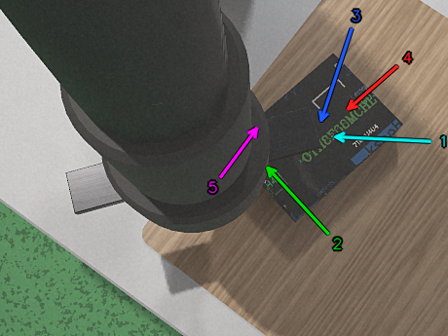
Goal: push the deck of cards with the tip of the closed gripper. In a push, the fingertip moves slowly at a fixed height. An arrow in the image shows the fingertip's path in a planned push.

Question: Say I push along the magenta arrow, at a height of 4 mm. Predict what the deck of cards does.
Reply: It slides, and turns clockwise by about 25° (seen from above).
